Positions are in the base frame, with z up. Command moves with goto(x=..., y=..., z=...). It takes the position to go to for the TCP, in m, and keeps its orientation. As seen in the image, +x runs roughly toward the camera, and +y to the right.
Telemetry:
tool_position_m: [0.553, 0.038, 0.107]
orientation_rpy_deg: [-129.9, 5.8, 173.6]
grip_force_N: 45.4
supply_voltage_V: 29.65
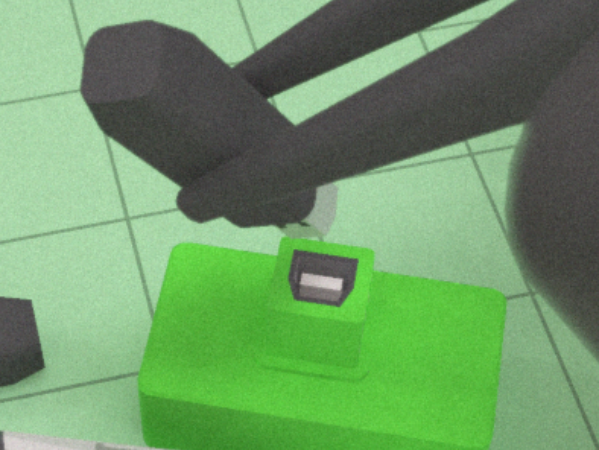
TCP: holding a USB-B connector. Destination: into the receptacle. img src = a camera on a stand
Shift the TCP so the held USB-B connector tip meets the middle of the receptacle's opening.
goto(x=0.551, y=0.040, z=0.088)
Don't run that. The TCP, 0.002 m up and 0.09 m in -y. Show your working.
Now at [0.553, 0.038, 0.107]
Move by [0.000, -0.090, 0.002]
x: 0.553 + 0.000 = 0.553
y: 0.038 - 0.090 = -0.052
z: 0.107 + 0.002 = 0.109
Answer: goto(x=0.553, y=-0.052, z=0.109)
